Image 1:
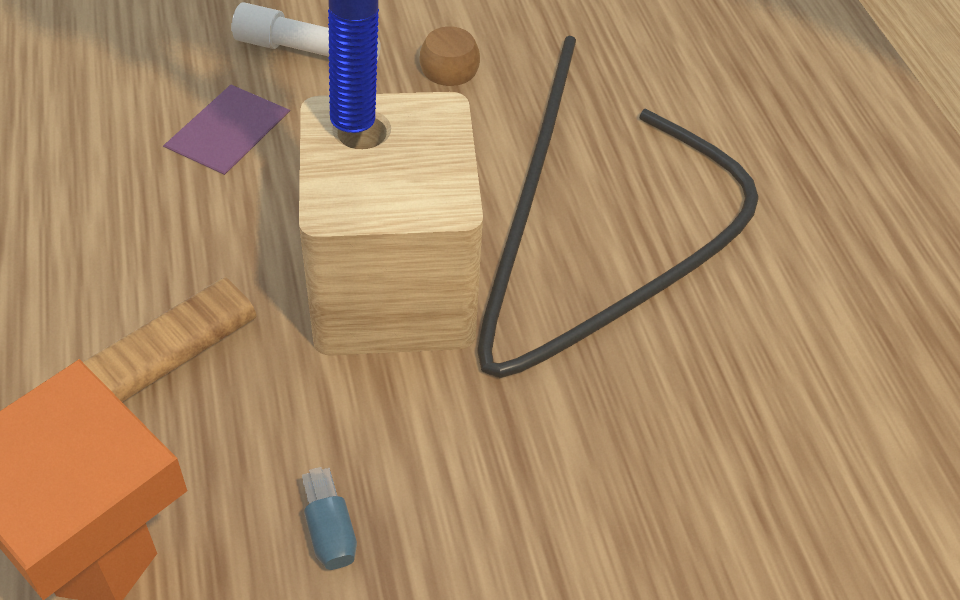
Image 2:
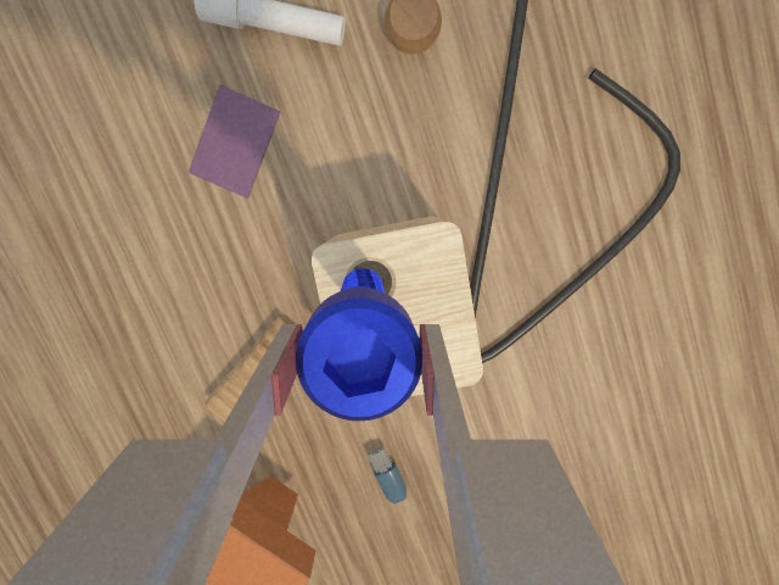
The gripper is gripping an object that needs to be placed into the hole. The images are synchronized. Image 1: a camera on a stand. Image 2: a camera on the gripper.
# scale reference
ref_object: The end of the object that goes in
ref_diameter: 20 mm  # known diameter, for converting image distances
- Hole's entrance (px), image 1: (361, 128)
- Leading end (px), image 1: (352, 118)
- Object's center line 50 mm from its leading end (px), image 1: (353, 21)
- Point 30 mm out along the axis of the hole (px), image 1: (358, 74)
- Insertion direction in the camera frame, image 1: [-0.03, 0.64, 0.77]
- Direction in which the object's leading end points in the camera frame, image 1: [-0.08, 0.65, 0.76]
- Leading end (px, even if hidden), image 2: (362, 288)
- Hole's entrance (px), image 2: (370, 282)
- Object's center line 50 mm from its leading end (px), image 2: (361, 308)
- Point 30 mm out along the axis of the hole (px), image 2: (367, 294)
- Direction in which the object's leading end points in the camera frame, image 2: [-0.05, -0.17, 0.98]
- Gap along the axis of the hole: 7 mm
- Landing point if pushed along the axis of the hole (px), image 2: (363, 285)
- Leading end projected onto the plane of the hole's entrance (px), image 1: (353, 130)

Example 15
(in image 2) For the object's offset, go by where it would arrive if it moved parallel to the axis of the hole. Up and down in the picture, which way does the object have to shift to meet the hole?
Up

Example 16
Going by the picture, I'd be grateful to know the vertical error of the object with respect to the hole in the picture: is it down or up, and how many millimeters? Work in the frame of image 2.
Down, 1 mm

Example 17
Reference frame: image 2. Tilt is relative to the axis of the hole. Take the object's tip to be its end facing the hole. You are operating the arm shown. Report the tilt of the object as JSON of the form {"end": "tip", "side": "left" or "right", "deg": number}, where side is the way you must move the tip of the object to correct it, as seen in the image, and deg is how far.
{"end": "tip", "side": "right", "deg": 3}

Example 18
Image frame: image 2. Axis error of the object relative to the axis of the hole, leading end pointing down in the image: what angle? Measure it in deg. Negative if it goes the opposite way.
1

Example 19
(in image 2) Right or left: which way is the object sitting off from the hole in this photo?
left

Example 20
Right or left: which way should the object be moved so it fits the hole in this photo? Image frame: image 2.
right

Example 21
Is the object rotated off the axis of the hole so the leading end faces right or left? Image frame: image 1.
Left
